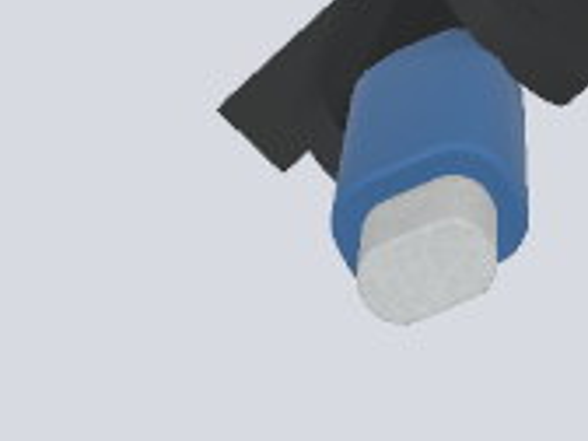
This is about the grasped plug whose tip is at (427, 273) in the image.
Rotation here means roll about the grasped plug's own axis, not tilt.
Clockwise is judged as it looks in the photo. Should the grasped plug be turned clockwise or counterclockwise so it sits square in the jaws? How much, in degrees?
19.7° counterclockwise
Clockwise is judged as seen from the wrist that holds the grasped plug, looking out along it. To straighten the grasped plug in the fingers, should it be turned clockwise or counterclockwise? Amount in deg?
19.7° clockwise
